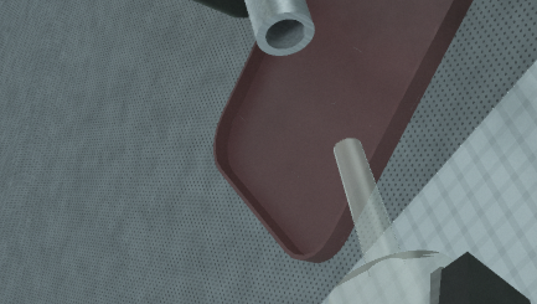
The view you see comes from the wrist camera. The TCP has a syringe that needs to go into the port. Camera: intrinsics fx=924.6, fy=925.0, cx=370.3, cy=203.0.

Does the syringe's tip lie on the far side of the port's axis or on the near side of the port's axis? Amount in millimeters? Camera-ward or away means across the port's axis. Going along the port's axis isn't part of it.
Far side, 1.6 mm

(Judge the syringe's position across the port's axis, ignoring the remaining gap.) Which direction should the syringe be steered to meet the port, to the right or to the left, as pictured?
It should be steered to the left.

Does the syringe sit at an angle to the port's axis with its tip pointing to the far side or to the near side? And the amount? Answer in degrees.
0 degrees
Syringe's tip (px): (347, 147)
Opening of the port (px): (285, 34)
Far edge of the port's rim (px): (290, 47)
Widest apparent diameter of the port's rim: 41 px
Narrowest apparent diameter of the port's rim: 29 px
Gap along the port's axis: 24.0 mm
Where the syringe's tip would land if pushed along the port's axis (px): (309, 33)
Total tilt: 1 degree
